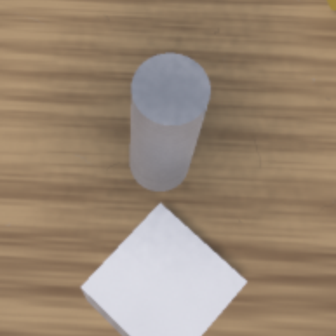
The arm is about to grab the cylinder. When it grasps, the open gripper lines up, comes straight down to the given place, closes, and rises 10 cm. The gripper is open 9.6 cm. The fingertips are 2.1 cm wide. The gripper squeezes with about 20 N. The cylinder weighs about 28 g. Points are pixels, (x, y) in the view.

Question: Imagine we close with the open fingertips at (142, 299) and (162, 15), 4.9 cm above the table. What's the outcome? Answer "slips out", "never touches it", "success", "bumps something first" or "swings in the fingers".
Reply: success
